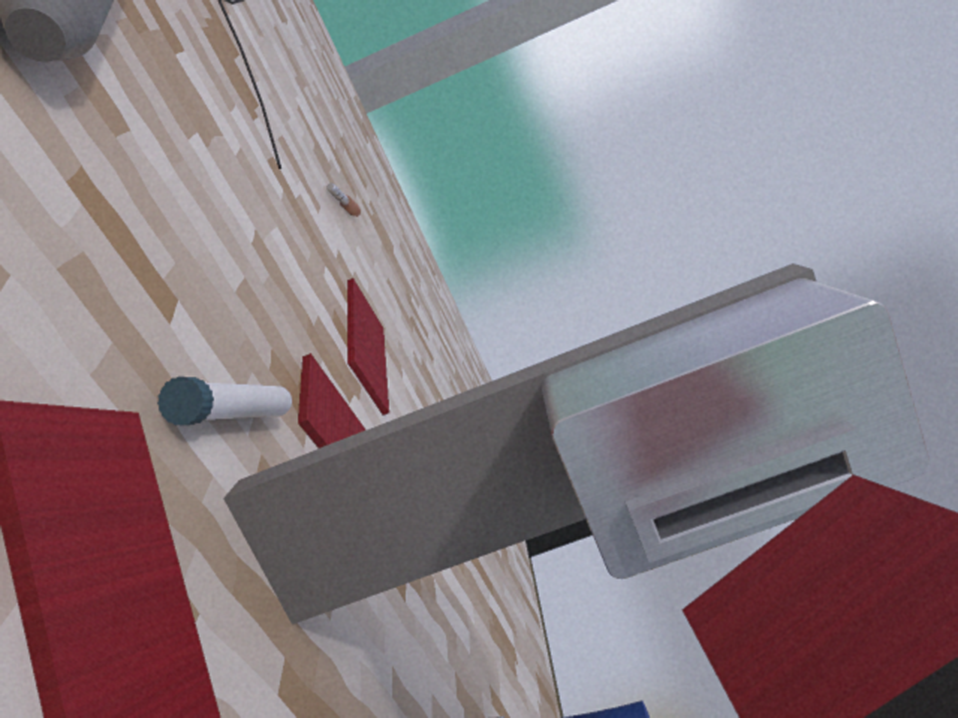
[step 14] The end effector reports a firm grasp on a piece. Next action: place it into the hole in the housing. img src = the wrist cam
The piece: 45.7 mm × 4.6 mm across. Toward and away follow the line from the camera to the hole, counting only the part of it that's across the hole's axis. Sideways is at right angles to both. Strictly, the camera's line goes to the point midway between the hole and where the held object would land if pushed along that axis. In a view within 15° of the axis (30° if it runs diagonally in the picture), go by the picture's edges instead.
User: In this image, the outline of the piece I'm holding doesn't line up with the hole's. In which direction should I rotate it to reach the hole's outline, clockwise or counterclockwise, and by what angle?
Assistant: Clockwise, 18°.
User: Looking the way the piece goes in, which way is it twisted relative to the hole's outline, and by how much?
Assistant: Counterclockwise, 18°
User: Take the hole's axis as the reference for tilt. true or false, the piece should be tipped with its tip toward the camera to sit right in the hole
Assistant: true
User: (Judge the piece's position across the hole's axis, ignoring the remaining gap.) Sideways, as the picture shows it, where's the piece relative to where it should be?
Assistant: Too far left
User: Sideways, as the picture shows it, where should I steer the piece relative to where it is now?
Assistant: Further right
